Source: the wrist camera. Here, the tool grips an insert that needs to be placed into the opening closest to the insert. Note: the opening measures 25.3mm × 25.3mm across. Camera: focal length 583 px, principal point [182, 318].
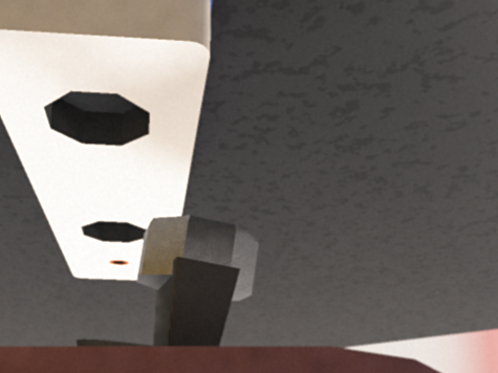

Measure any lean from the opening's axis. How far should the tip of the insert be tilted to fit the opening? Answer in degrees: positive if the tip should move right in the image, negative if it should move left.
-7.3°
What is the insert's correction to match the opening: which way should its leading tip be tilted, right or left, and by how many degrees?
Left, 7.3 degrees
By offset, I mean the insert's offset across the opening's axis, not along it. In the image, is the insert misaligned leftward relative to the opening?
No
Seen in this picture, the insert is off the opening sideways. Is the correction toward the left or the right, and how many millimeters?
Toward the left, 25.1 mm
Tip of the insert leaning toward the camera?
Yes
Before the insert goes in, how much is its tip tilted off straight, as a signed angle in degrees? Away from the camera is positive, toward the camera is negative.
-4.1°
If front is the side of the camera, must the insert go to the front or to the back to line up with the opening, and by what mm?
To the back, 8.8 mm.
